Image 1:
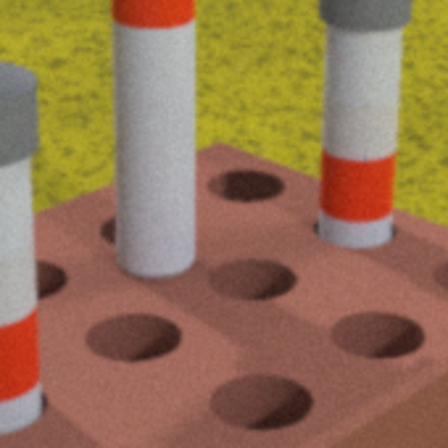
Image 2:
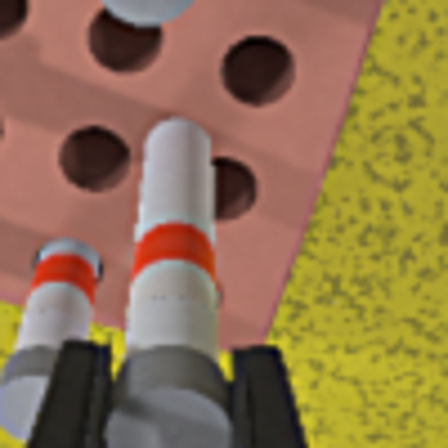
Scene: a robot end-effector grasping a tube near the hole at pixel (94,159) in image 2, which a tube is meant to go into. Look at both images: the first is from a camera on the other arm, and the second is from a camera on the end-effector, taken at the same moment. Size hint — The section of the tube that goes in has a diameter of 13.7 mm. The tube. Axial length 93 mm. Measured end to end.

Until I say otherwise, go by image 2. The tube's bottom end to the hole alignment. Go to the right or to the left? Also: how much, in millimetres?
Left, 17.3 mm
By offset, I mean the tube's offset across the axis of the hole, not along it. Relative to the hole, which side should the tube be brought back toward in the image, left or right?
Left
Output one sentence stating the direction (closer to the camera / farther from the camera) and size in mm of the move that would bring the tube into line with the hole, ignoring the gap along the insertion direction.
Move it 5.5 mm farther from the camera.
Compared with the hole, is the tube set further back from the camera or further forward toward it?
Further forward
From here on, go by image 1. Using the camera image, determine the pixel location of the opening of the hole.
[252, 279]
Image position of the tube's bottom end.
[155, 262]
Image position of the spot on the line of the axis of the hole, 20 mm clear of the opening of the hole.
[254, 174]
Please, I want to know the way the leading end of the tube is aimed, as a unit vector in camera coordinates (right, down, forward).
[-0.04, 0.92, 0.39]
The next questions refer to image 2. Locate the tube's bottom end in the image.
[178, 146]
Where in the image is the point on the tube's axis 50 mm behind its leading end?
[174, 269]
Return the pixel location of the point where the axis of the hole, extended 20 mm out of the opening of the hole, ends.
[85, 202]
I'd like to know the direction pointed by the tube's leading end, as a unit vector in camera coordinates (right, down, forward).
[0.01, -0.32, 0.95]
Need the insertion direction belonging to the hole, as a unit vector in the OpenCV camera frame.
[0.01, -0.32, 0.95]
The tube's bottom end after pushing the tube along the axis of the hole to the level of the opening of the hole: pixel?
[178, 146]
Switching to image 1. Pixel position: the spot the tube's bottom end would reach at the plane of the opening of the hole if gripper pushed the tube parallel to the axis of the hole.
[155, 263]
